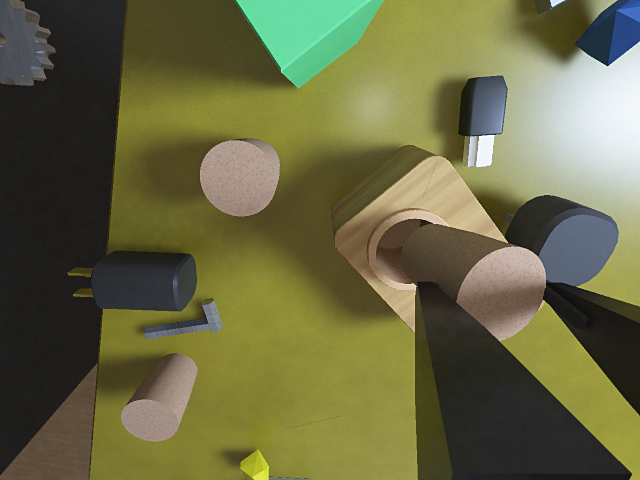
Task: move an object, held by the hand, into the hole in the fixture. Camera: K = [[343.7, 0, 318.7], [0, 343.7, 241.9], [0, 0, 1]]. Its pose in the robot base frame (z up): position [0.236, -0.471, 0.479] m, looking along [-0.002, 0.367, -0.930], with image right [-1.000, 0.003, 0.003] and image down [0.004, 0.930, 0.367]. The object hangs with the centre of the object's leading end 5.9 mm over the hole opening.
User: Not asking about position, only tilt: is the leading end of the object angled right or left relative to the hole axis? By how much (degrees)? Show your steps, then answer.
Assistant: Leading end at (429, 254)
30 mm back along its center line: (477, 282)
If it were straight, that would be at (456, 289)
The difference has a component of 21.0 px right
At about 2.97 px/mm, that's 21.0 / 2.97 = 7.1 mm
Its tail end leans asin(7.1 / 30) = 14° that way, so its leading end points left
So: 14° left
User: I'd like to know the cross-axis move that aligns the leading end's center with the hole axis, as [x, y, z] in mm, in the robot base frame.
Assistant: [5.8, 1.8, 0.0]
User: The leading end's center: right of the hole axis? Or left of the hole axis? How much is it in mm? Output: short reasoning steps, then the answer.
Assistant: Leading end at (429, 254), hole at (411, 252)
Gap along the axis ≈ 5.9 mm
Pushed straight in, it lands at (425, 248)
Its miss has a component of 13.3 px right
Scale that way ≈ 2.3 px/mm
Offset = 13.3 / 2.3 = 5.8 mm
So: 5.8 mm right
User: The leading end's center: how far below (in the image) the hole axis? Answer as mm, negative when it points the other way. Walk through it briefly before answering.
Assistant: Leading end at (429, 254), hole at (411, 252)
Gap along the axis ≈ 5.9 mm
Pushed straight in, it lands at (425, 248)
Its miss has a component of 3.8 px up in the image
Scale that way ≈ 2.14 px/mm
Offset = 3.8 / 2.14 = 1.8 mm
So: -1.8
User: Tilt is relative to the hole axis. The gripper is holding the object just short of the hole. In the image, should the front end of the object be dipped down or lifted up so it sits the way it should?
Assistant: up
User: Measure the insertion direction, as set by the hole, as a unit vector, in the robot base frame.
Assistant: [0.00, 0.00, -1.00]
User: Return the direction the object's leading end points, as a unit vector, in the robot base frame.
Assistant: [0.24, 0.08, -0.97]
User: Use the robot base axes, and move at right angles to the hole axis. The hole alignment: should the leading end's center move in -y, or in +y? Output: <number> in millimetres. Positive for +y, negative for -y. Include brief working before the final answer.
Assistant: Move right ≈ -5.8 mm, along [-1.00, 0.00, 0.00]
Move down in the image ≈ 1.8 mm, along [0.00, 1.00, 0.00]
y: -5.8 × 0.0 + 1.8 × 1.0 = 1.8 mm
So: 1.8
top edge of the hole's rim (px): (415, 218)
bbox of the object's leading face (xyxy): [400, 223, 456, 283]
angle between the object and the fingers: 14°
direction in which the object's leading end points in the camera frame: [-0.24, -0.28, 0.93]
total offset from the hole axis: 6.0 mm
